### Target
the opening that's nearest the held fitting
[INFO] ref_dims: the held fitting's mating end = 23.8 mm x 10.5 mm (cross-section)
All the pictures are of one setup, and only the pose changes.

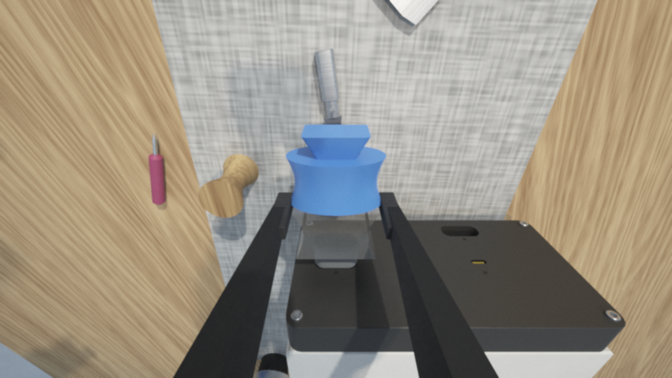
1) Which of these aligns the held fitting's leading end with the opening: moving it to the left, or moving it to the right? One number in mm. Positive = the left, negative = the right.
0.0
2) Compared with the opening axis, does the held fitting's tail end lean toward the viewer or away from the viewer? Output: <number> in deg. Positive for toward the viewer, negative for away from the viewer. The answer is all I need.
0.0
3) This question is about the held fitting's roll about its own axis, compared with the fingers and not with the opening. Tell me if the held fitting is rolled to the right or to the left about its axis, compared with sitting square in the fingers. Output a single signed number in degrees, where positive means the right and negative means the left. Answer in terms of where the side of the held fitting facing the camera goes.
0.0
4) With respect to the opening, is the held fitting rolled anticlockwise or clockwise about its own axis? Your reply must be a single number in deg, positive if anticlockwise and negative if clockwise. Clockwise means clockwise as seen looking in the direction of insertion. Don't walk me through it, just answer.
0.0
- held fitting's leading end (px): (335, 261)
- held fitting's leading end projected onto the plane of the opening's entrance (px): (335, 261)
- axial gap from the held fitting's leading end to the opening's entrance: 0.2 mm

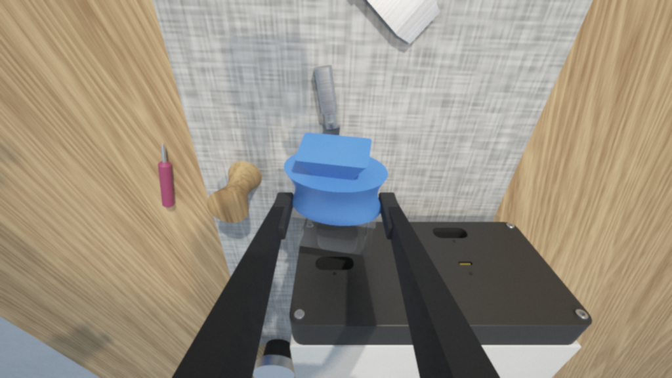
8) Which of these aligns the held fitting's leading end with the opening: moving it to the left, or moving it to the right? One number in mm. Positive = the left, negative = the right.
1.7
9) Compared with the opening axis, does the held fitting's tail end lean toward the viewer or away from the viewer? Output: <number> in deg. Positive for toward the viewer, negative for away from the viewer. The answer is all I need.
16.2
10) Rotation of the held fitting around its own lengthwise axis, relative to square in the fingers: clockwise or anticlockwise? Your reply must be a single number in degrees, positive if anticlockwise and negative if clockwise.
-9.9
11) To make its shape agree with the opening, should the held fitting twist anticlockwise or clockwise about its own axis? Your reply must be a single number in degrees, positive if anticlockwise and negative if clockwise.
10.1
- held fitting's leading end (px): (337, 244)
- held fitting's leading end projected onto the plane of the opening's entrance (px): (337, 257)
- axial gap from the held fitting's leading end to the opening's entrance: 11.9 mm
